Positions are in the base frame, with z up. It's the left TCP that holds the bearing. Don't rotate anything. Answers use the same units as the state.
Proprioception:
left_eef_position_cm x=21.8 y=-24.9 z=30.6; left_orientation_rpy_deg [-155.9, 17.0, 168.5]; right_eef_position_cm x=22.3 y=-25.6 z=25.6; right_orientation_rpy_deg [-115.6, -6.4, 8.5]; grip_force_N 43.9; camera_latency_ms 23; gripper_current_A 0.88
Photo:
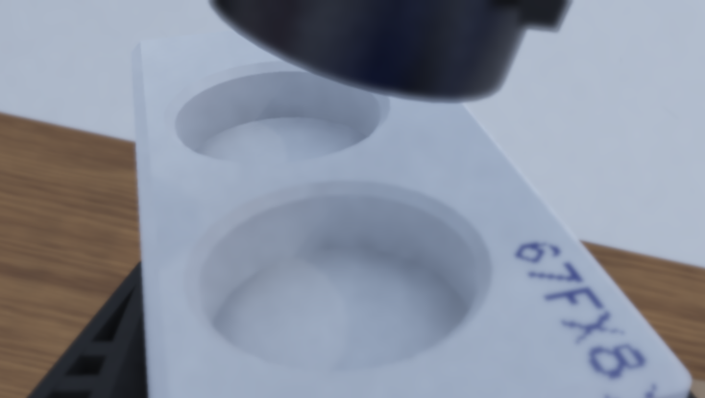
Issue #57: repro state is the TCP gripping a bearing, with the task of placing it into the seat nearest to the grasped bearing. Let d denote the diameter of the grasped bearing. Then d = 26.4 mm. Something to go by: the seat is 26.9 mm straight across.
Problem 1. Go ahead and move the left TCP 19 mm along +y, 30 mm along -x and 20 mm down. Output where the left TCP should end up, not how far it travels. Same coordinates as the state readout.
x=18.8 y=-23.0 z=28.6
